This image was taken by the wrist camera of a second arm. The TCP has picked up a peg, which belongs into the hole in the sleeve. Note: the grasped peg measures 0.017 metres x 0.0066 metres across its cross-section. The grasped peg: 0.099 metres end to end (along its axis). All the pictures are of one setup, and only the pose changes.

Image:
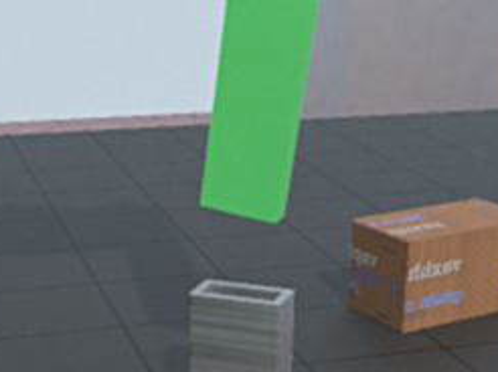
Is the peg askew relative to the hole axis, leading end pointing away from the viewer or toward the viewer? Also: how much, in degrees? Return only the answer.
Away, 2°

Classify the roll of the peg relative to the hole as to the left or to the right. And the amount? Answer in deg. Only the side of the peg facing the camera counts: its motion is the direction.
Right, 1°

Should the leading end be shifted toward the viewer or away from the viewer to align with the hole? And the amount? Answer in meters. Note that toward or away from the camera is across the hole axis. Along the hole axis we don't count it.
0.000 m
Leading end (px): (242, 210)

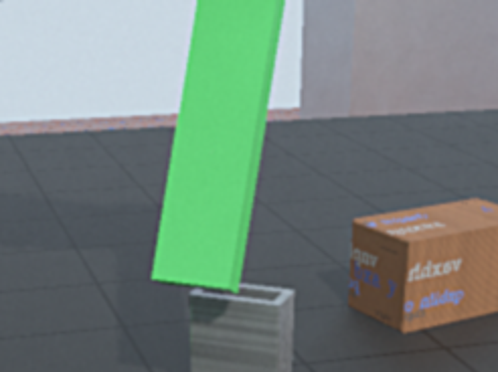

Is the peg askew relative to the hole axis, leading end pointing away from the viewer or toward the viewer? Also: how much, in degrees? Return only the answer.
Toward, 25°

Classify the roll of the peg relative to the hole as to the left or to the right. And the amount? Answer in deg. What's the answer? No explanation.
Right, 2°

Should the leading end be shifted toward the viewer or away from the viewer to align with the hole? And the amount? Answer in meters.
Away, 0.013 m
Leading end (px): (194, 286)

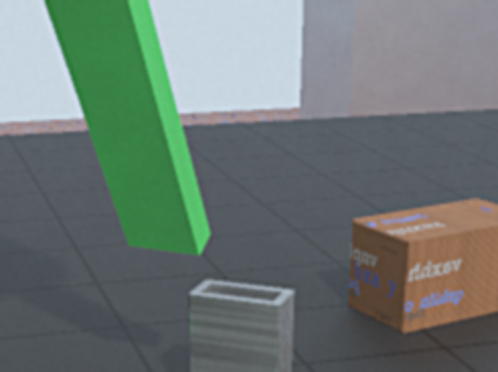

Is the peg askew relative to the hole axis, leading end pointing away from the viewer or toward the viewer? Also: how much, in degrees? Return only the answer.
Away, 27°

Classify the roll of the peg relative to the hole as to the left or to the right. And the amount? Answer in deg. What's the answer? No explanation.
Left, 2°

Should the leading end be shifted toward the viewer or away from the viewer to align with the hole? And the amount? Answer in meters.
Toward, 0.001 m
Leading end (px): (169, 239)
